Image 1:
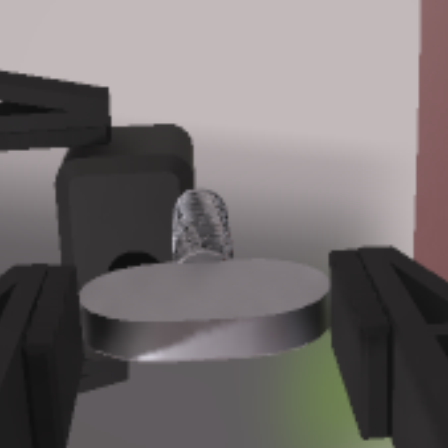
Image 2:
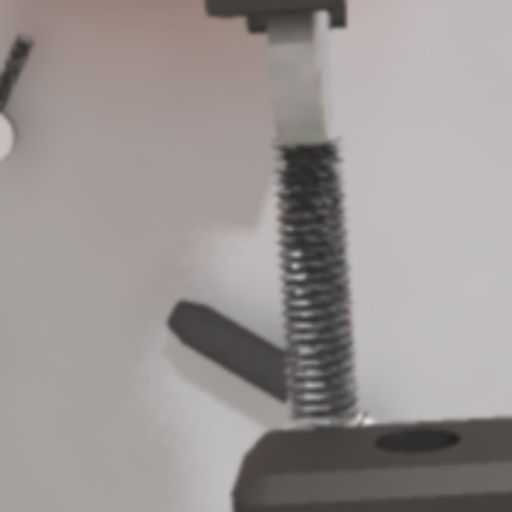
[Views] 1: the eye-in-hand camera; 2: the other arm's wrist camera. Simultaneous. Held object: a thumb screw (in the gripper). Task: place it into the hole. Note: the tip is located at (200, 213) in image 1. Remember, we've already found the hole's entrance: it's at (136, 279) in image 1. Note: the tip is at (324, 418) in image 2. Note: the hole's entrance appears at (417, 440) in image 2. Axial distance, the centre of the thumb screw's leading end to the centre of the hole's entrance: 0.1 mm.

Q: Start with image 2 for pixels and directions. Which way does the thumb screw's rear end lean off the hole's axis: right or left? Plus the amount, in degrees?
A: 0 degrees
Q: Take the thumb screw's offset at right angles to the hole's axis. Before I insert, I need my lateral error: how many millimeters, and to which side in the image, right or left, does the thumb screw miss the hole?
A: 7.2 mm, left
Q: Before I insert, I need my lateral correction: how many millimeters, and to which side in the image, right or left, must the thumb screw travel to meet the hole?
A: 7.2 mm, right
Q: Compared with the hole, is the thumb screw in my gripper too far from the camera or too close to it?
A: It's too far from the camera.
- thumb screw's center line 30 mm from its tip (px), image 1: (205, 308)
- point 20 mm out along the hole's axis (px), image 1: (128, 347)
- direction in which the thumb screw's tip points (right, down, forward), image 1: [-0.04, -0.21, 0.98]
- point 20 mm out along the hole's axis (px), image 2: (404, 176)
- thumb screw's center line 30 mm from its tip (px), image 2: (302, 46)
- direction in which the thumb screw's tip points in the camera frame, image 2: [0.05, 0.96, 0.26]
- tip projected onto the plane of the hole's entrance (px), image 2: (325, 419)
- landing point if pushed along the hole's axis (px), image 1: (200, 212)
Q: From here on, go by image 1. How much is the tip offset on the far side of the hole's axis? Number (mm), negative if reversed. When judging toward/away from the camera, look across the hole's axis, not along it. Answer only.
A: -8.0
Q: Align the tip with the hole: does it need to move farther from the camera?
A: yes
